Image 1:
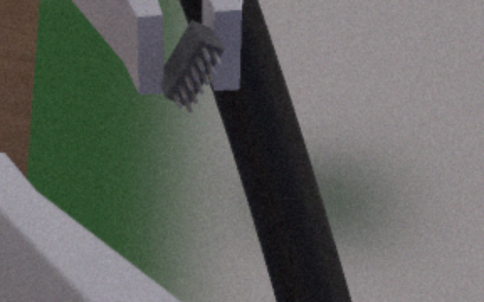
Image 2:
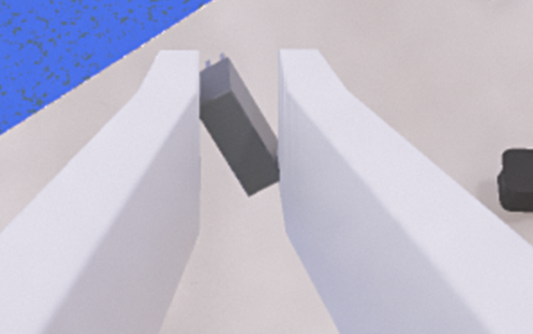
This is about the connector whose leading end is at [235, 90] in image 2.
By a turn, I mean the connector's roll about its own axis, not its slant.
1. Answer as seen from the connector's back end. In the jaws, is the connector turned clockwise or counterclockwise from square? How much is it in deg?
counterclockwise, 29 deg
